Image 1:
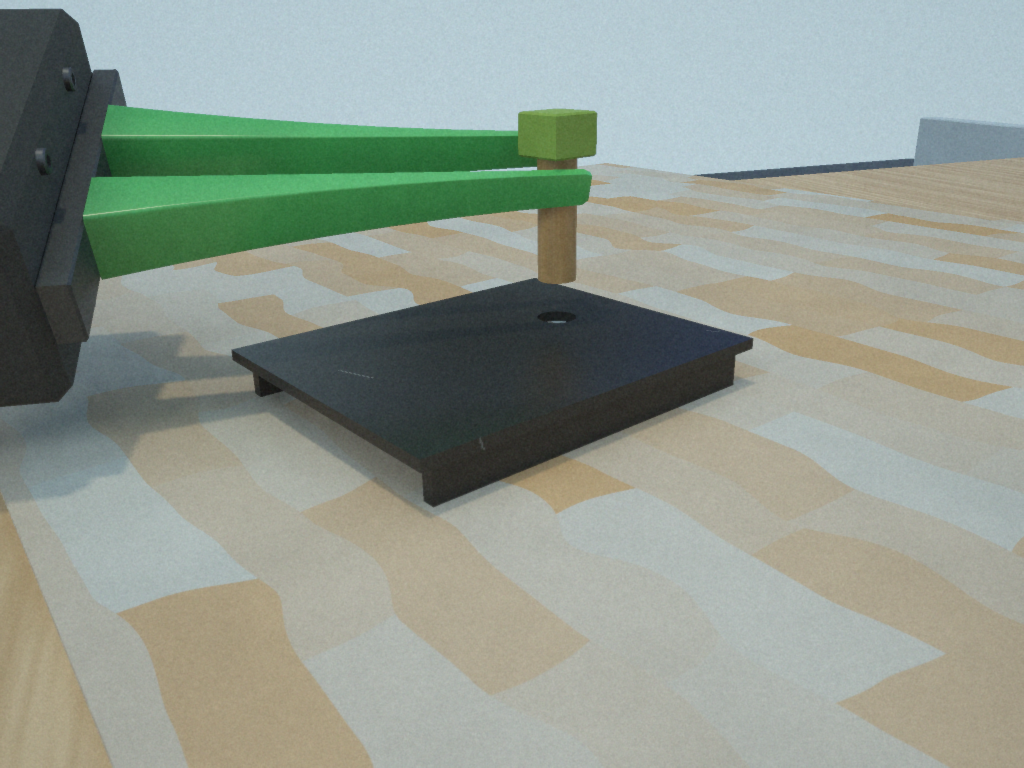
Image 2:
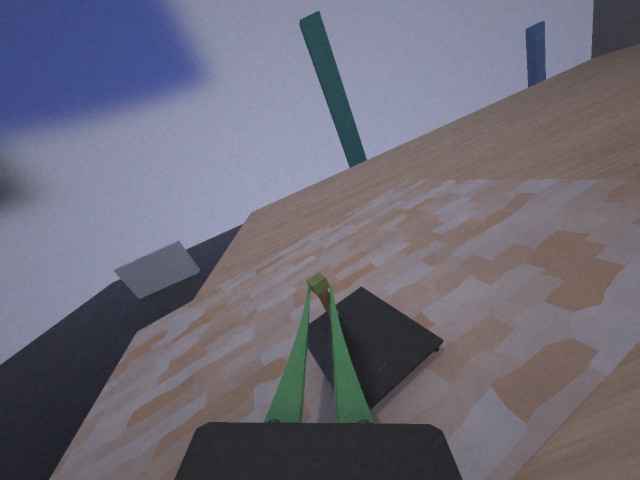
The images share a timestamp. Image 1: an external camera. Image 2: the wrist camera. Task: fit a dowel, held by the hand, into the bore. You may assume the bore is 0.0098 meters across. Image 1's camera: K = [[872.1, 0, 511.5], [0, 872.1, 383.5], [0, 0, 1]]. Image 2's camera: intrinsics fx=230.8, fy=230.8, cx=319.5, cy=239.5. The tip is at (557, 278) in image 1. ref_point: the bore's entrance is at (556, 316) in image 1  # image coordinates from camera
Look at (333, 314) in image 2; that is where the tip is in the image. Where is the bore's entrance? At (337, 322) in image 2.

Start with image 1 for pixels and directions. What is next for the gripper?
It's lined up and straight, so slide it straight in.
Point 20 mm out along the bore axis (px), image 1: (557, 238)
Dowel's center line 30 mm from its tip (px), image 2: (320, 288)
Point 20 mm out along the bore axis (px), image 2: (329, 306)
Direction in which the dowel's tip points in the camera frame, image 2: [0.39, 0.84, 0.37]
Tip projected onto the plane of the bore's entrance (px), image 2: (337, 322)
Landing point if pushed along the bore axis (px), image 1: (556, 316)
